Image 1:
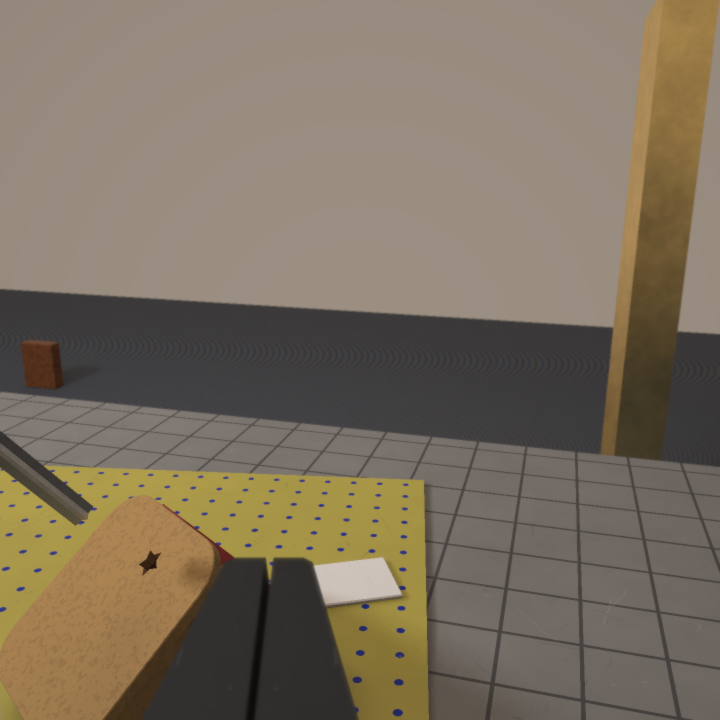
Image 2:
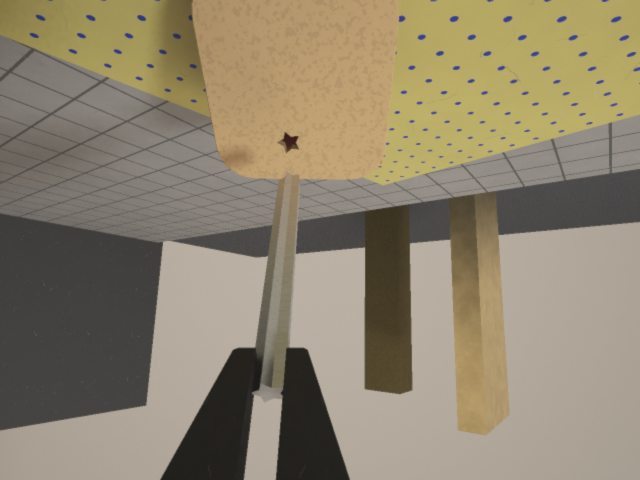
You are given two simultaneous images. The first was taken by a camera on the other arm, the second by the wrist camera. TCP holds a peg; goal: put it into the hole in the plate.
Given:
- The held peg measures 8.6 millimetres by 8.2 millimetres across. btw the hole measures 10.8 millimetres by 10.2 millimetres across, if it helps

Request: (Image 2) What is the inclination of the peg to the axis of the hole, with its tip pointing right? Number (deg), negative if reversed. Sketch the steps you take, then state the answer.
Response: Tip at (290, 180)
50 mm back along its center line: (280, 275)
If it were straight, that would be at (273, 270)
The difference has a component of 8.4 px right
At about 3.48 px/mm, that's 8.4 / 3.48 = 2.4 mm
Its back end leans asin(2.4 / 50) = 3° that way, so its tip points left
Answer: -3
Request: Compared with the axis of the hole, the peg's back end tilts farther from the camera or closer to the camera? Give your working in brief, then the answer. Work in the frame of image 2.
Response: Tip at (290, 180)
50 mm back along its center line: (280, 275)
If it were straight, that would be at (273, 270)
The difference has a component of 3.4 px farther from the camera
At about 2.48 px/mm, that's 3.4 / 2.48 = 1.4 mm
Its back end leans asin(1.4 / 50) = 2° that way, so its tip points closer to the camera
Answer: farther
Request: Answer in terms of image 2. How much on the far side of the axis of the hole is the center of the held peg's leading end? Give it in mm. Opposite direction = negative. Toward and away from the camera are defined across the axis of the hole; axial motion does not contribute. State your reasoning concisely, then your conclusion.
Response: Image 2: tip at (290, 180), hole at (289, 142)
Image 1: tip at (83, 514), hole at (149, 562)
Let g be the gap along the axis, d the offset away from image 2's camera, and s the offset to the right in image 2
s ≈ 3.6 mm
In image 2 it looks 13.5 mm out along the axis: 0.45 g + 0.9 d - 0.02 s = 13.5
In image 1 it looks 28.7 mm out along the axis: 0.8 g - 0.18 d + 0.58 s = 28.7
Solving: g = 33.0 mm, d = -1.4 mm
Answer: -1.4
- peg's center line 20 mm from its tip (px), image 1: (42, 482)
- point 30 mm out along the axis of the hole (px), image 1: (94, 522)
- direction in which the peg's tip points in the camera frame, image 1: [0.48, 0.67, 0.57]
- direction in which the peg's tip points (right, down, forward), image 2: [0.00, -0.66, 0.75]
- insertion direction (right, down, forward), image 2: [0.04, -0.63, 0.77]
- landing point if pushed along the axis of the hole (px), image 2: (297, 141)
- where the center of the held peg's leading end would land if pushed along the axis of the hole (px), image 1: (144, 558)
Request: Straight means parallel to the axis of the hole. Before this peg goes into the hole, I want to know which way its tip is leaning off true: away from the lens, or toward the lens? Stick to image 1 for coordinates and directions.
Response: Toward the lens
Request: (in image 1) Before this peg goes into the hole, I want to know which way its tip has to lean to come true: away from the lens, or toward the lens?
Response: Away from the lens
